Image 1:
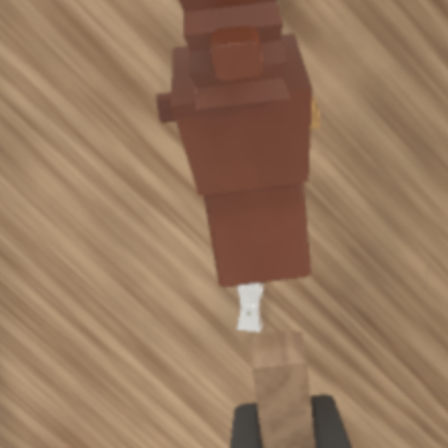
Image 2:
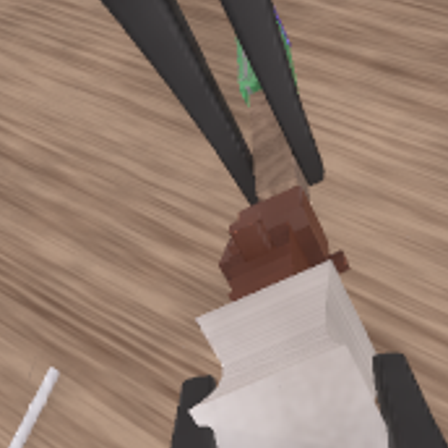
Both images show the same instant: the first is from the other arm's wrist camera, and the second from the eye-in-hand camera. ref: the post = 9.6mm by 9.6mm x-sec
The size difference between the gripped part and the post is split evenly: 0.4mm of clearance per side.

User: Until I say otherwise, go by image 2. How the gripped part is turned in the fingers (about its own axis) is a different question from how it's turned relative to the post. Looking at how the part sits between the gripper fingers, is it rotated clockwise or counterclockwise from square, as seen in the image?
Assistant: Counterclockwise
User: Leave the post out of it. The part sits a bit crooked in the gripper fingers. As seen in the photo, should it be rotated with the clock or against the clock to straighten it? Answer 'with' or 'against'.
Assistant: with
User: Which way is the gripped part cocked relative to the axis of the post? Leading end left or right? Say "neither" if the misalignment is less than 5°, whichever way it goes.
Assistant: neither
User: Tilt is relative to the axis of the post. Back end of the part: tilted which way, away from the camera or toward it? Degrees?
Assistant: Toward the camera, 3°
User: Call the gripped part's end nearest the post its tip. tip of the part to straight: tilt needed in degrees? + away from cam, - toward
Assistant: -3°
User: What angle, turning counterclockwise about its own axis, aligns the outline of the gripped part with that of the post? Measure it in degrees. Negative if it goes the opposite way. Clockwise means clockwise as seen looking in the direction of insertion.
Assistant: -1
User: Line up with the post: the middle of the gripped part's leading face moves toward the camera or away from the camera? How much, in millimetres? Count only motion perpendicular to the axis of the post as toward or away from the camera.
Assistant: Away, 5.2 mm
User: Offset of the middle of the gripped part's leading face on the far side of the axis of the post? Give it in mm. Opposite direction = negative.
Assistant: -5.2
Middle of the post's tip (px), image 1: [276, 340]
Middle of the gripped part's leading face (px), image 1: [262, 258]
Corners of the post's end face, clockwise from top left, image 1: [260, 334], [291, 330], [293, 347], [261, 351]
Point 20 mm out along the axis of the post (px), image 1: [264, 238]
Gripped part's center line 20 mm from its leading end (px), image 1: [246, 137]
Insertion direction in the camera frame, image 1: [0.08, 0.79, 0.61]
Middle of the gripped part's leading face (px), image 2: [283, 227]
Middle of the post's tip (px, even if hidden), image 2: [285, 208]
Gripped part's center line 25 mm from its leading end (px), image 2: [288, 283]
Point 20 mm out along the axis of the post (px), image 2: [290, 251]
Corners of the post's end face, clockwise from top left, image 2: [268, 202], [291, 192], [301, 213], [278, 223]
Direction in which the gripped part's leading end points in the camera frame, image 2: [-0.05, -0.51, 0.86]
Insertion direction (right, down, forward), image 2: [-0.07, -0.56, 0.83]
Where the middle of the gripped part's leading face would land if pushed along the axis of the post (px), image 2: [278, 187]
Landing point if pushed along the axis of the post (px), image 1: [274, 358]
